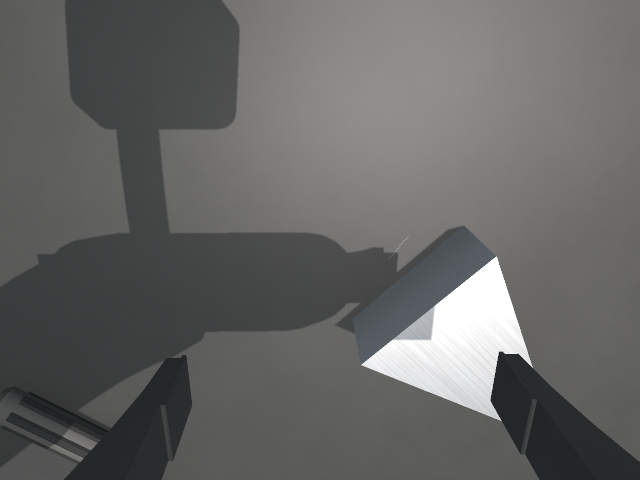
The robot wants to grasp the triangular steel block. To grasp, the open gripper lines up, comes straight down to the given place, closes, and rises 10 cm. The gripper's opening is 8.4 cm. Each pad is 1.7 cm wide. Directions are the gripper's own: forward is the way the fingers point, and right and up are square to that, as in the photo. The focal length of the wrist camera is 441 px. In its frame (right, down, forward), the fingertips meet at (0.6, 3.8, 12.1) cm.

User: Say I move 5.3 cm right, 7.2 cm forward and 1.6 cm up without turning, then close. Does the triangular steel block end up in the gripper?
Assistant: No.
